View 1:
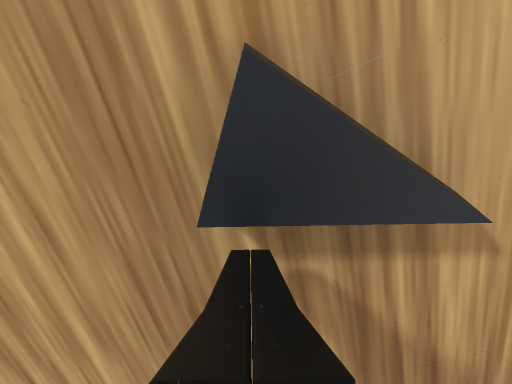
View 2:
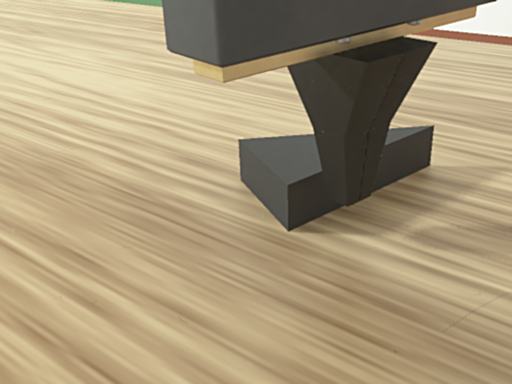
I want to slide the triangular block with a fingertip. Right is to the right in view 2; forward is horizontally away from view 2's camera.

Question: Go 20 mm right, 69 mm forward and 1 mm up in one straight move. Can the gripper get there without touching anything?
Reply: No
